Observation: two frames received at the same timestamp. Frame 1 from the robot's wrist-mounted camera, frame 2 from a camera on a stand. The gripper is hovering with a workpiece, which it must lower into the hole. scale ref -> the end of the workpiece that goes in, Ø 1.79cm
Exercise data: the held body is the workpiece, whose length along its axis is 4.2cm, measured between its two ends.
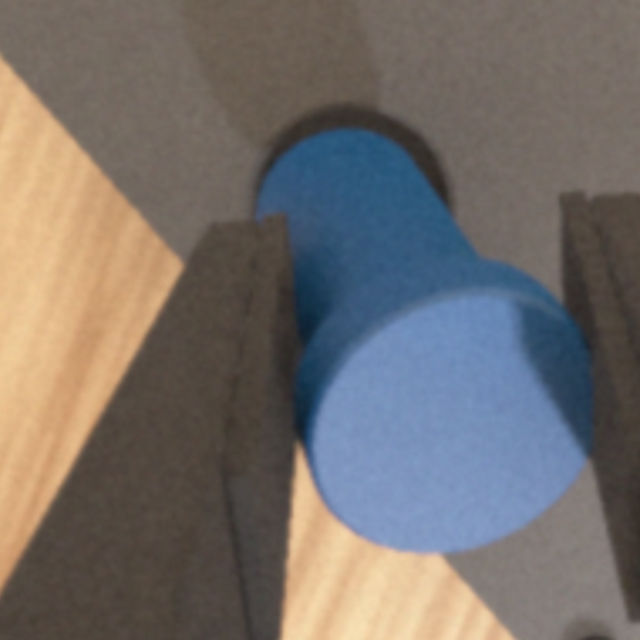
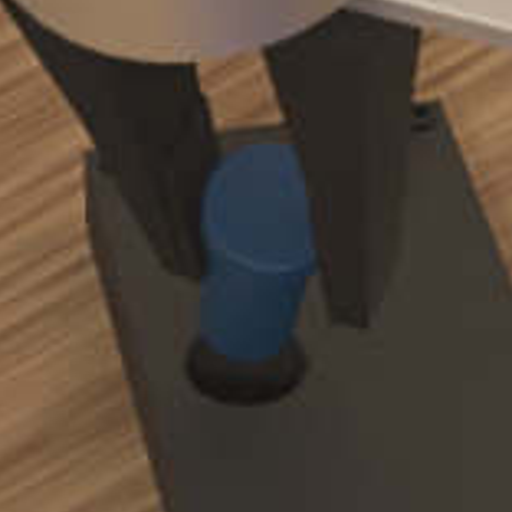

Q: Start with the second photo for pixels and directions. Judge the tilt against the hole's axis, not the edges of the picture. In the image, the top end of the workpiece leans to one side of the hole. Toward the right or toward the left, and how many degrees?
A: Toward the right, 5.9°
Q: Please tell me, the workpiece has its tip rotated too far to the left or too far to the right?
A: Too far to the left.
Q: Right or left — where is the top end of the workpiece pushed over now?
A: It is pushed over to the right.
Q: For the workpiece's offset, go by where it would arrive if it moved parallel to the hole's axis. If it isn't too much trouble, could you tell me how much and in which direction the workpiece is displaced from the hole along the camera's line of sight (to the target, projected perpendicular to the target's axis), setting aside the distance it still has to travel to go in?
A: 1.3 mm away from the camera
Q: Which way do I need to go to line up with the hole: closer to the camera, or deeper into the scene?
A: Closer to the camera.
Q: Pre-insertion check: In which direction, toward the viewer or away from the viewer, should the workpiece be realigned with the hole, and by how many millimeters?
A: Toward the viewer, 1.3 mm
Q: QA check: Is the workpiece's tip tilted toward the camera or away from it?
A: The tip is tilted 21.0° away from the camera.
